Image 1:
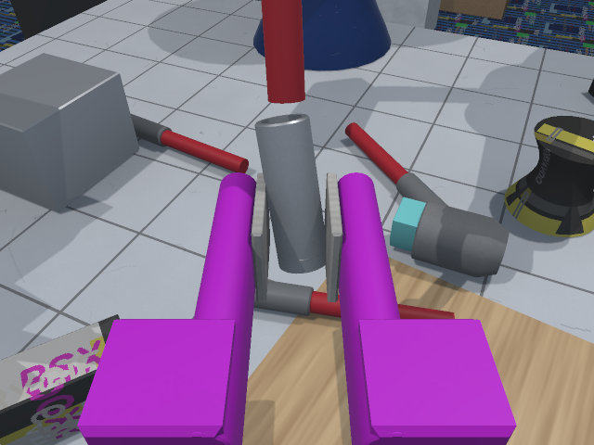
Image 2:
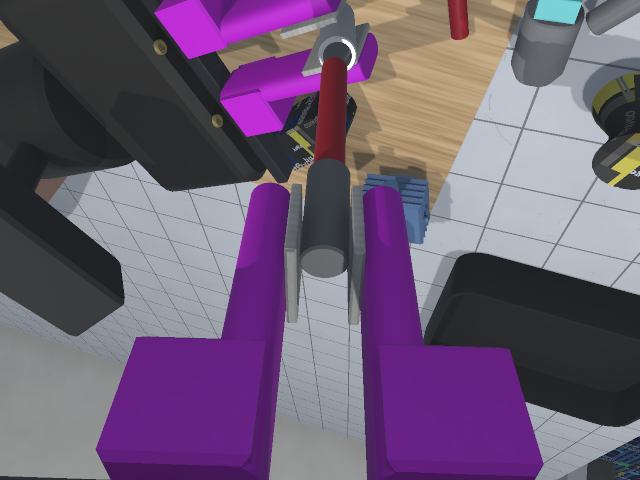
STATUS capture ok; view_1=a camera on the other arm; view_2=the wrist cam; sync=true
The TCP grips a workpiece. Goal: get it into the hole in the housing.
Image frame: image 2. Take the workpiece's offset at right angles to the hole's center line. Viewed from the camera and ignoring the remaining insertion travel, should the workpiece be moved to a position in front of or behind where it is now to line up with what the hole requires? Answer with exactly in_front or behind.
in_front

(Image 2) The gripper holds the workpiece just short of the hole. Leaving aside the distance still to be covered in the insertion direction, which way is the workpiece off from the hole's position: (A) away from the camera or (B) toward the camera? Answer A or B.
A

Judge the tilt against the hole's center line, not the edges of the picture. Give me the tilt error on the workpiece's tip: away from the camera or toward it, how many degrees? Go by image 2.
Toward the camera, 6.9°

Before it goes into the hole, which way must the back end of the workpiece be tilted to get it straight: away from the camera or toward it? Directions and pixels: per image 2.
The back end must be tilted 6.9° toward the camera.

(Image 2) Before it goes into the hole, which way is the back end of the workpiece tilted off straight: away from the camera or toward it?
The back end is tilted 6.9° away from the camera.

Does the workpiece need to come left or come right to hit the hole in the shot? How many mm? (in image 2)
Right, 0.8 mm

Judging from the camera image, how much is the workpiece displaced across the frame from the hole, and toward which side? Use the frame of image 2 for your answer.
0.8 mm toward the left

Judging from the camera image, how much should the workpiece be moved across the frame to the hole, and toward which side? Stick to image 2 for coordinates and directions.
0.8 mm toward the right
